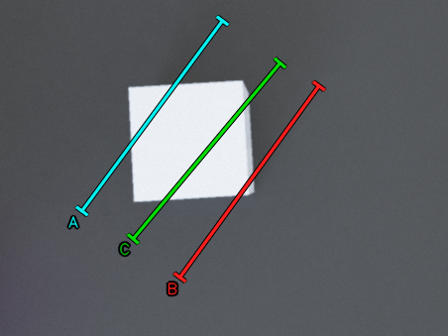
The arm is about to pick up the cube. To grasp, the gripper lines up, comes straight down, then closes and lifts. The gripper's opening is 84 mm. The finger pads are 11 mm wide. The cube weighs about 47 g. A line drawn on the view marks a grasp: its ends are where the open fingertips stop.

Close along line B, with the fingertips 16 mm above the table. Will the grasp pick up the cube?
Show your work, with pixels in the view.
Open fingertips: (179, 277) and (318, 85)
Way in: clear.
The fingers overlap it by 21 mm from their tips.
They meet a corner or a slope.
That's too steep for friction to hold.
Answer: No
